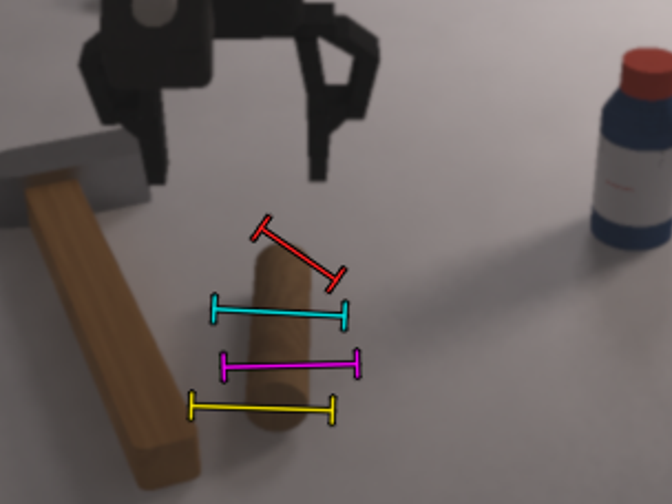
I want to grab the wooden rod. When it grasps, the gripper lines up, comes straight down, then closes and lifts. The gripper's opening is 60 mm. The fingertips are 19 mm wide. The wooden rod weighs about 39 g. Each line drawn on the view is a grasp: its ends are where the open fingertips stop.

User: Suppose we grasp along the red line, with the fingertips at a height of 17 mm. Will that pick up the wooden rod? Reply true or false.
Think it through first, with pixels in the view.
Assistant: Open fingertips: [261, 228] and [336, 280]
Way in: clear.
The fingers overlap it by 10 mm from their tips.
They meet a corner or a slope.
That's too steep for friction to hold.
Answer: false
